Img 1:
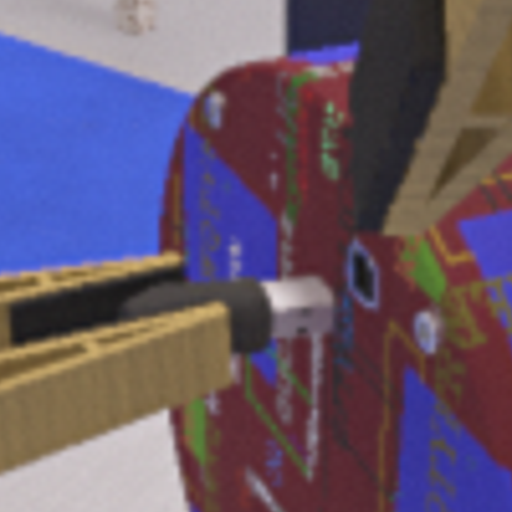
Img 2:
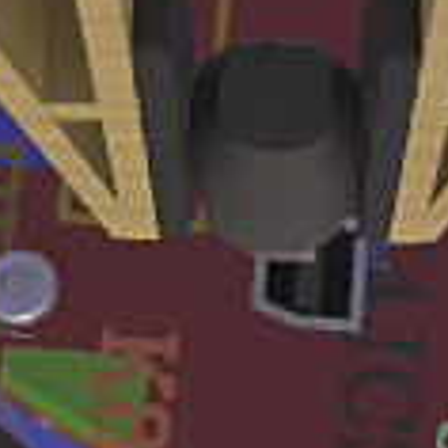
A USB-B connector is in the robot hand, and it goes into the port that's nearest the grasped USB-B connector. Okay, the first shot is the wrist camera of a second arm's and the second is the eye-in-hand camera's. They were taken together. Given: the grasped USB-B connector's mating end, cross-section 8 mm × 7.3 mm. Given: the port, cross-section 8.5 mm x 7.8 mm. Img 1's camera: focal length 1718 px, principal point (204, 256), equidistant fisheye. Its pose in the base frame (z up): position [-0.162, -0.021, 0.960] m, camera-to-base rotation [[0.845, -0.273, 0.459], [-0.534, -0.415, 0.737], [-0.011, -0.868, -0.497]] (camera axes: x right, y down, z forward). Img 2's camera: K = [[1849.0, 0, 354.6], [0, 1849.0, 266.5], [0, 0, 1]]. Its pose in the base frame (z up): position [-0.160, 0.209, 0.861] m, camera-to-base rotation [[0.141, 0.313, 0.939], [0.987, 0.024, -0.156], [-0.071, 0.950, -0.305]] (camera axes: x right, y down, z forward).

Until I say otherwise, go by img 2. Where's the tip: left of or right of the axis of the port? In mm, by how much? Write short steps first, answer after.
Tip at (274, 213), port at (309, 271)
Gap along the axis ≈ 8.9 mm
Pushed straight in, it lands at (274, 246)
Its miss has a component of 36.5 px left
Scale that way ≈ 11.17 px/mm
Offset = 36.5 / 11.17 = 3.3 mm
So: 3.3 mm left

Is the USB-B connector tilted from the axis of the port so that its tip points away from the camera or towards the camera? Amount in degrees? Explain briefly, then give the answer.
Tip at (274, 213)
30 mm back along its center line: (275, 118)
If it were straight, that would be at (275, 71)
The difference has a component of 45.7 px towards the camera
At about 13.3 px/mm, that's 45.7 / 13.3 = 3.4 mm
Its back end leans asin(3.4 / 30) = 7° that way, so its tip points away from the camera
So: 7° away

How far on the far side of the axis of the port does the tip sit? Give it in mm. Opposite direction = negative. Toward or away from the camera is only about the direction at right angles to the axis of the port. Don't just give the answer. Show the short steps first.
Img 2: tip at (274, 213), port at (309, 271)
Img 1: tip at (325, 307), port at (364, 277)
Let g be the gap along the axis, d the offset away from img 2's camera, and s the offset to the right in img 2
s ≈ -3.3 mm
In img 2 it looks 4.7 mm out along the axis: 0.3 g + 0.95 d + 0.03 s = 4.7
In img 1 it looks 7.5 mm out along the axis: 0.92 g + 0.2 d + 0.34 s = 7.5
Solving: g = 8.9 mm, d = 2.2 mm
So: 2.2

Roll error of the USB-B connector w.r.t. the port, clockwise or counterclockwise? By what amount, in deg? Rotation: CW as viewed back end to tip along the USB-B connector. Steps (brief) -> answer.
Across its tip, its midline runs from (231, 210) to (317, 216)
Matched to the port, that would run from (231, 209) to (317, 217)
So it's rolled about 1° counterclockwise
So: 1° counterclockwise
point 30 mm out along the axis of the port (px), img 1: (200, 312)
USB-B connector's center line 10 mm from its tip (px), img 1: (270, 313)
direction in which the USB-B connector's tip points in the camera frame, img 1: [0.93, -0.09, 0.36]
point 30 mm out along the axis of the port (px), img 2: (318, 149)
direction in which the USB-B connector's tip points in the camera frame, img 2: [-0.05, 0.19, 0.98]
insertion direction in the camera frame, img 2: [-0.04, 0.30, 0.95]
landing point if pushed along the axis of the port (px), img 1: (372, 296)
